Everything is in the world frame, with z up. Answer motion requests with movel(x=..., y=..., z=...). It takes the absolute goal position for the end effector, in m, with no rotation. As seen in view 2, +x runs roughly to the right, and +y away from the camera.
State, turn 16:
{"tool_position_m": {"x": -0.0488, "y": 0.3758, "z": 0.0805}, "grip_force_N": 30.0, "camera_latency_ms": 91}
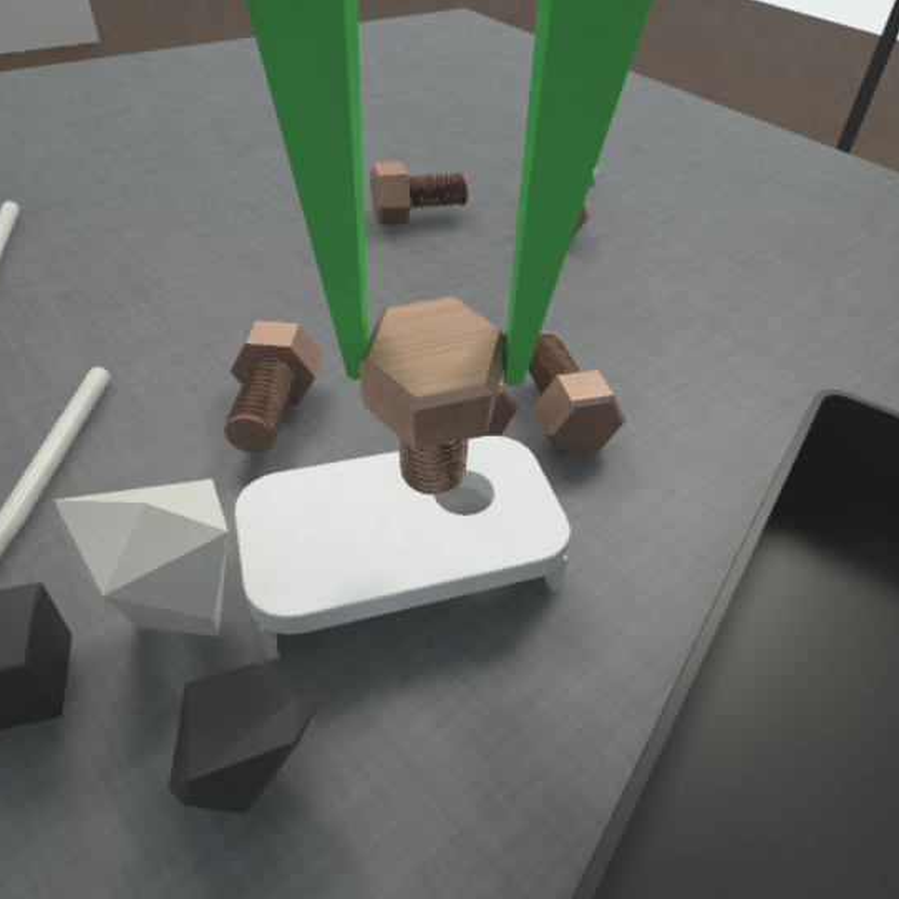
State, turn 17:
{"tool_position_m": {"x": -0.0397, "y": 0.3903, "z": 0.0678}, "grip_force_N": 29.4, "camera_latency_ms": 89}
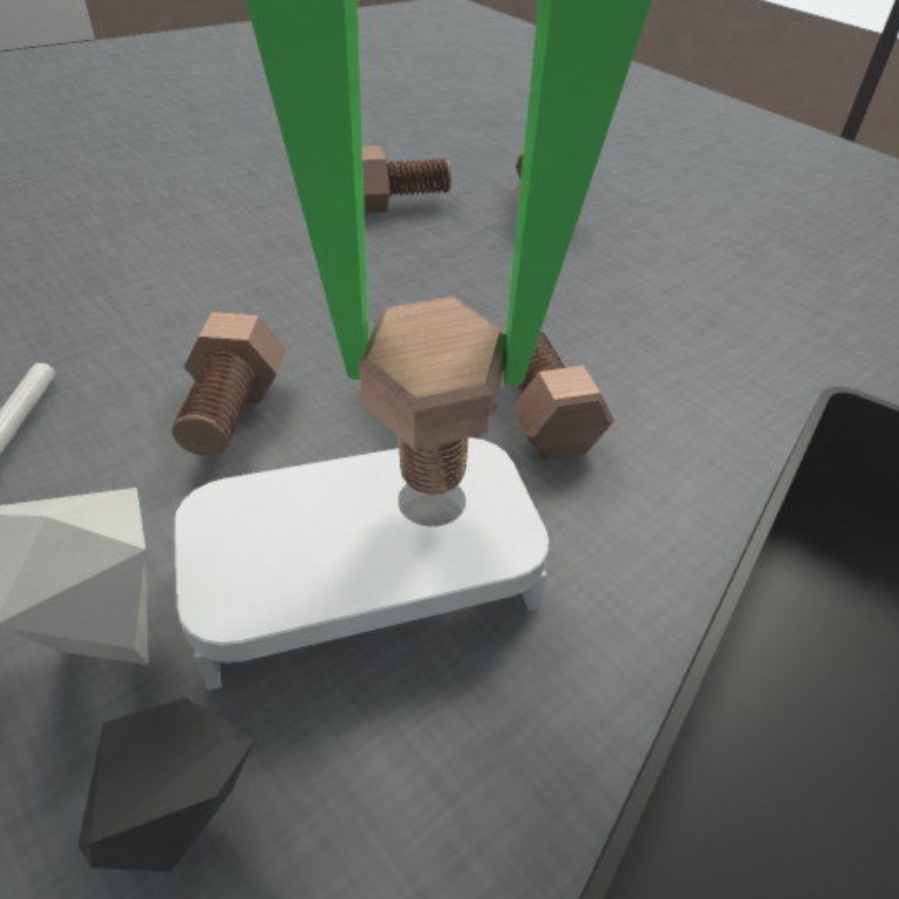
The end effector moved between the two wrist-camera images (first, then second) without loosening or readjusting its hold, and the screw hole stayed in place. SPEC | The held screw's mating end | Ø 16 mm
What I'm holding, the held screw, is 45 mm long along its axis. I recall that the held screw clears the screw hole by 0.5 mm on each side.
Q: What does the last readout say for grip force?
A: 29.4 N
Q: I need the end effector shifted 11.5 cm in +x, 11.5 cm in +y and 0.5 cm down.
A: movel(x=0.0753, y=0.5053, z=0.0628)
